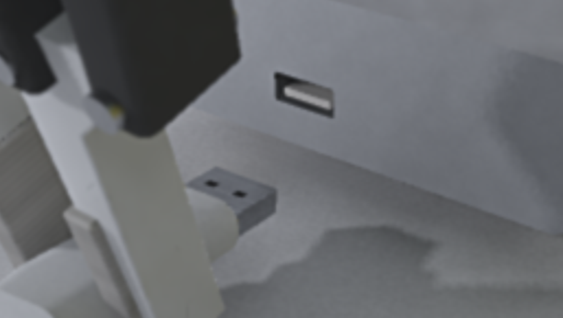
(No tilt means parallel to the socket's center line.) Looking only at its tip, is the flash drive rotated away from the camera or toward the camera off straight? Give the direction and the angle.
Away from the camera, 10°

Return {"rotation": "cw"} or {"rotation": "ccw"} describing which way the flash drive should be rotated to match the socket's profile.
{"rotation": "ccw"}

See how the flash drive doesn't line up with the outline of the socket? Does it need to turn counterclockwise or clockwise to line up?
counterclockwise

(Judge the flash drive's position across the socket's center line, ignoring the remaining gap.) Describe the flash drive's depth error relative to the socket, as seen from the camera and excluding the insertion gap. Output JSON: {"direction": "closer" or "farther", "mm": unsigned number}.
{"direction": "farther", "mm": 5.7}

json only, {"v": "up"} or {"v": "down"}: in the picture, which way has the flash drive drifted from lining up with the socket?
{"v": "down"}

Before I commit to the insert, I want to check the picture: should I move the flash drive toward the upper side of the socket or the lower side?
Move it toward the upper side in the picture.
